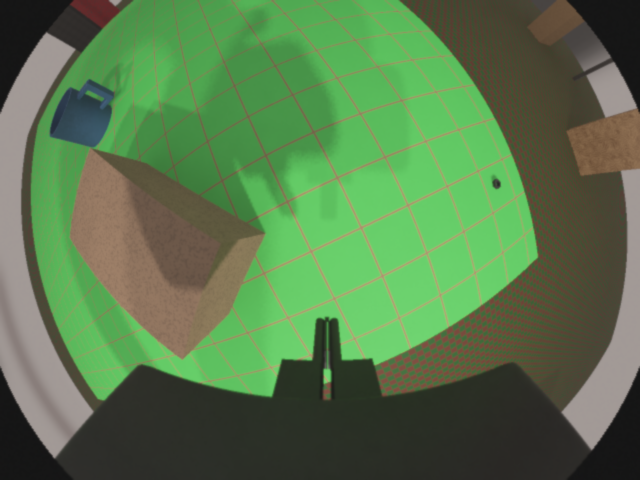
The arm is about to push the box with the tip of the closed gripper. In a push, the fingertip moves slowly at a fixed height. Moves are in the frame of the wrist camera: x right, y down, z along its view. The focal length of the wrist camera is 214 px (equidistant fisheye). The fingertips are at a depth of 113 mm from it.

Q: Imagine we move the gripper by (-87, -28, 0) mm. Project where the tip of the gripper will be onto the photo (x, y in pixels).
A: (185, 272)

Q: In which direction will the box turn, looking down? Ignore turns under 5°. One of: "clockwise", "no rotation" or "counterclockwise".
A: no rotation

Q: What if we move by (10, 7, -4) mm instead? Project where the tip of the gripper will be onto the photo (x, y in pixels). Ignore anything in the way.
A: (345, 339)

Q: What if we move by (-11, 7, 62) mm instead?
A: (311, 305)
